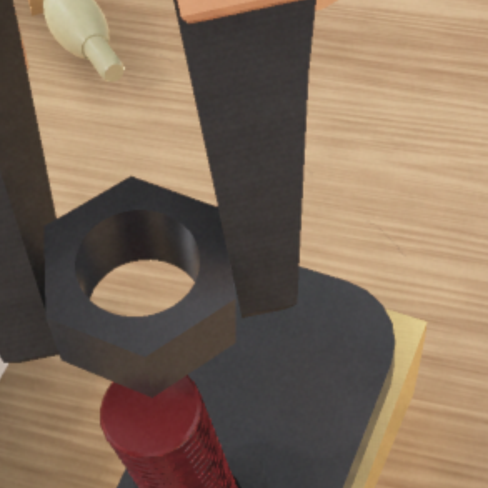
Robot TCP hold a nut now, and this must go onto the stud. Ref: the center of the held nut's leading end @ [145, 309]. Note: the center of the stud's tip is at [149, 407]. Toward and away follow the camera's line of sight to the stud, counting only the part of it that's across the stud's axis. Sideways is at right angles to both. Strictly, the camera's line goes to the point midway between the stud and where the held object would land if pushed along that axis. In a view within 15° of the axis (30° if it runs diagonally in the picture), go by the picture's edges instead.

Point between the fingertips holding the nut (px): [155, 323]
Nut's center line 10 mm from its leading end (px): [137, 262]
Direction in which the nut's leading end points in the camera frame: [0.01, 0.49, 0.87]
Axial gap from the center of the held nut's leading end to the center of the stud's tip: 5.0 mm
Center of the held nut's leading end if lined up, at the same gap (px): [140, 389]
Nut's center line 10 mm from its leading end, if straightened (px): [126, 264]
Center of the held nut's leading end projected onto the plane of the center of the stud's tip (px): [154, 328]
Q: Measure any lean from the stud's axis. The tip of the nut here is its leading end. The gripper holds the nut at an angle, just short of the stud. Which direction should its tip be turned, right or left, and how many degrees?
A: Right, 7 degrees
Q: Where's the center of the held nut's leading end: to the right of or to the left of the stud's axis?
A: Right
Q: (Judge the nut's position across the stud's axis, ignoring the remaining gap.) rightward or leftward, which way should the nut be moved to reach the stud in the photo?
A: leftward
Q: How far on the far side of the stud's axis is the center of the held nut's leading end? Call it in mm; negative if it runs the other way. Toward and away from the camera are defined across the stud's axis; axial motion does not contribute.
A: 8.9
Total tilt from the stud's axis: 7°
